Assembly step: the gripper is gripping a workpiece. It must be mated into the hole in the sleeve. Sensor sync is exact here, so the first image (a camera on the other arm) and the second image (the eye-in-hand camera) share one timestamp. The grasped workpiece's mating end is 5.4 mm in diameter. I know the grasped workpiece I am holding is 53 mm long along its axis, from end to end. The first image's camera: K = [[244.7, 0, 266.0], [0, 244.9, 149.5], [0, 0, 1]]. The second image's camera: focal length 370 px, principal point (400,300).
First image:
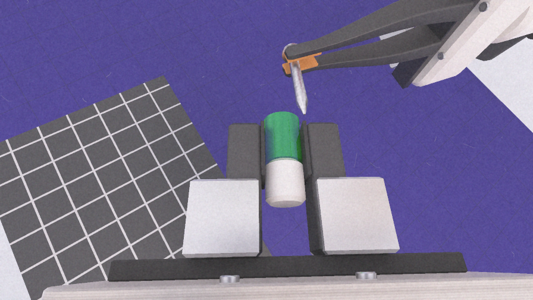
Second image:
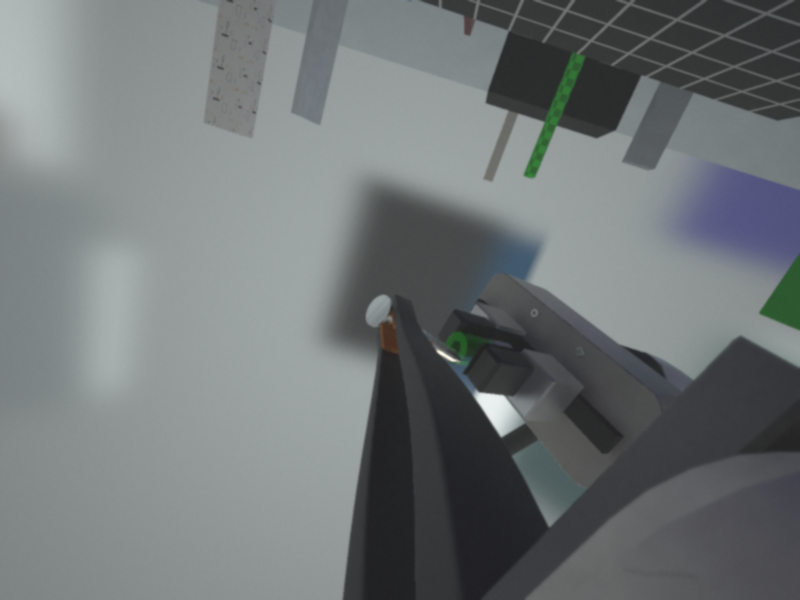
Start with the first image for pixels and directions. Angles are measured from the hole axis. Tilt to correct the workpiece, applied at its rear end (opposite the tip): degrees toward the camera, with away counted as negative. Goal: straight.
16°
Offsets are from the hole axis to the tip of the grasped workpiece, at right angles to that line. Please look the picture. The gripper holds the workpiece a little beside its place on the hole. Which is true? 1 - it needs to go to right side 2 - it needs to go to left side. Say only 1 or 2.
2
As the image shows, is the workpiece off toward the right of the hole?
Yes
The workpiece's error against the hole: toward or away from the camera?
Away
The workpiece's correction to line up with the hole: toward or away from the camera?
Toward
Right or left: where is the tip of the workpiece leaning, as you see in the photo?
right
